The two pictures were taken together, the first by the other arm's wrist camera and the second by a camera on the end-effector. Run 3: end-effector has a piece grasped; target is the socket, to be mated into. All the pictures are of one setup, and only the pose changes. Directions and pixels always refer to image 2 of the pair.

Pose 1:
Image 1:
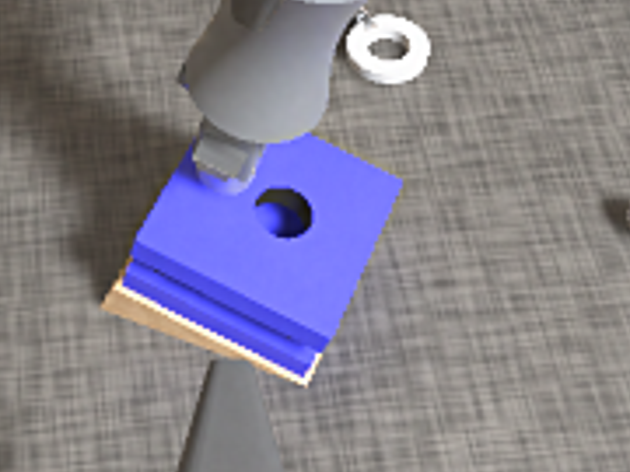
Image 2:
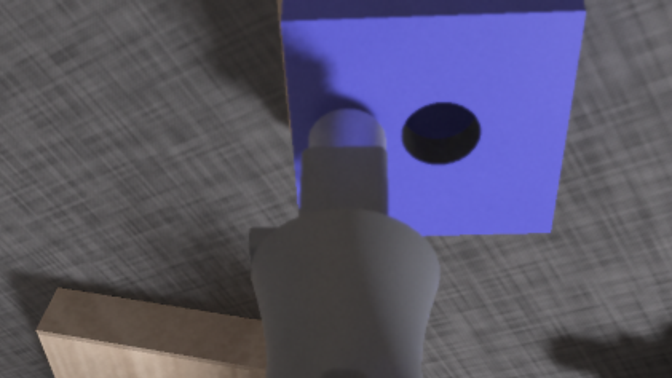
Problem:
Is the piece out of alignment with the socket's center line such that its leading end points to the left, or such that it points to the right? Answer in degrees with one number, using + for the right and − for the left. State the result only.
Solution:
0
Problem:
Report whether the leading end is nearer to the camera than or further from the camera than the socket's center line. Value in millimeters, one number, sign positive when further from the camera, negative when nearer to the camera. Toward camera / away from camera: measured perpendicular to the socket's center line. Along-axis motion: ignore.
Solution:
-1
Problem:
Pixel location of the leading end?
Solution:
(347, 138)
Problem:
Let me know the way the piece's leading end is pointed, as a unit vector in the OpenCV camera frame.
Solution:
[0.02, -0.83, 0.56]

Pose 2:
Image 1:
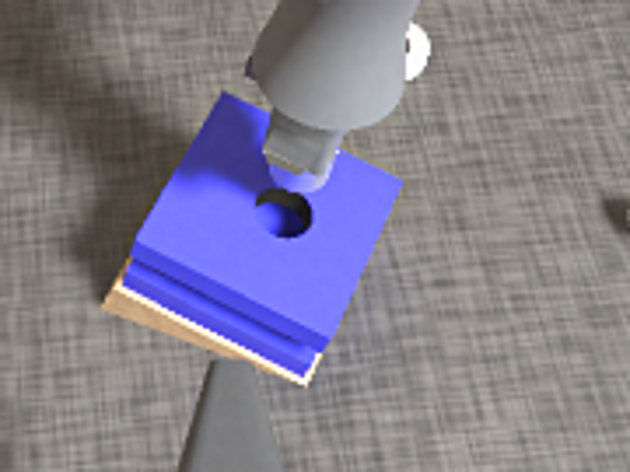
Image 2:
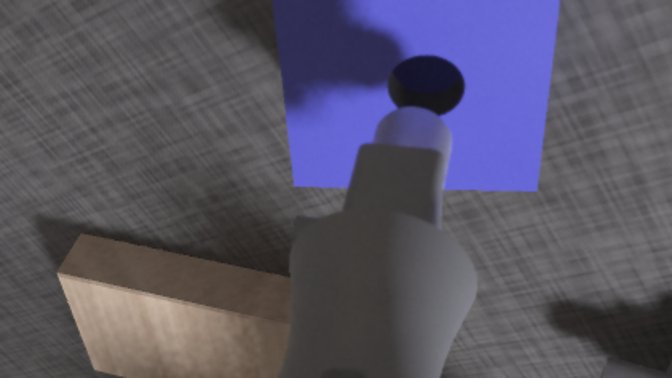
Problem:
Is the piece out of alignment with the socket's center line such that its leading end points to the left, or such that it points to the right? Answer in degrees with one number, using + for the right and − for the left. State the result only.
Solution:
+6
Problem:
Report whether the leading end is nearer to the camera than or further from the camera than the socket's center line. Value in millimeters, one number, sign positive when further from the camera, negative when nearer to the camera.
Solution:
-1
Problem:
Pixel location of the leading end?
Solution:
(414, 136)
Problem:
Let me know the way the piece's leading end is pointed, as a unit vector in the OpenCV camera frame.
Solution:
[0.20, -0.83, 0.53]
